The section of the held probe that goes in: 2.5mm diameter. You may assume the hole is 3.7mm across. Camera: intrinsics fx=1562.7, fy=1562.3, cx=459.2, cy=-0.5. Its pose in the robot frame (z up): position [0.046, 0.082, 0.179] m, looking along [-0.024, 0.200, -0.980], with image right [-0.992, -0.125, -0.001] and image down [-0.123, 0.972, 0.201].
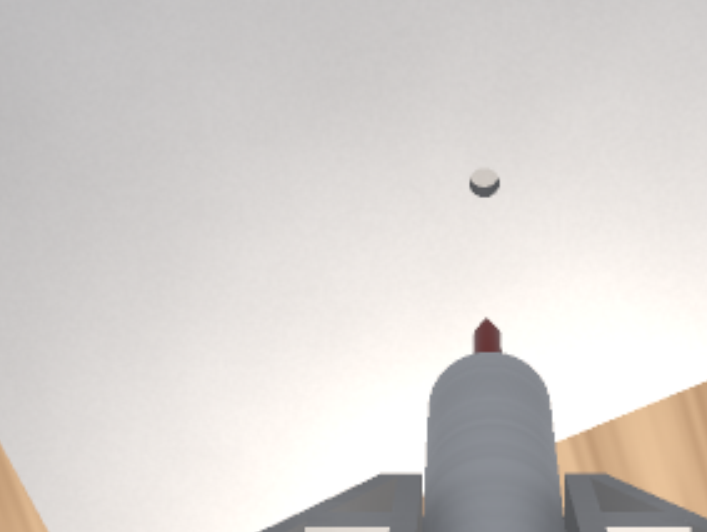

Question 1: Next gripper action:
It's lined up and straight, so push it straight in.

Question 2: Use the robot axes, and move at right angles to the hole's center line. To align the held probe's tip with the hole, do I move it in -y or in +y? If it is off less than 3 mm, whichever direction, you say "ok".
ok

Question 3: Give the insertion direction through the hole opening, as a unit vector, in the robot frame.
[0.00, 0.00, -1.00]

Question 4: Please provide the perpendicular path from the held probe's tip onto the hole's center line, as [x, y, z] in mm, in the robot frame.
[-0.3, -0.3, 0.0]

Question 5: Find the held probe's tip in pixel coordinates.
(486, 319)

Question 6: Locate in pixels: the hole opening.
(484, 182)

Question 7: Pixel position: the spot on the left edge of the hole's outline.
(469, 183)

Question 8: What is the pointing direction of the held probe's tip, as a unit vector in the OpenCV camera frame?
[0.00, -0.21, 0.98]

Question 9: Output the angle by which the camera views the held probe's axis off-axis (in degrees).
23°

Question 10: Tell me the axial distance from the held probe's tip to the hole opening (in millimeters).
41 mm

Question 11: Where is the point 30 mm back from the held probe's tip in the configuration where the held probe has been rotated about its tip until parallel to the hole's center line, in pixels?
(492, 476)

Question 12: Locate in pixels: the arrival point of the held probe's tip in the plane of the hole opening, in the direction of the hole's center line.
(481, 184)
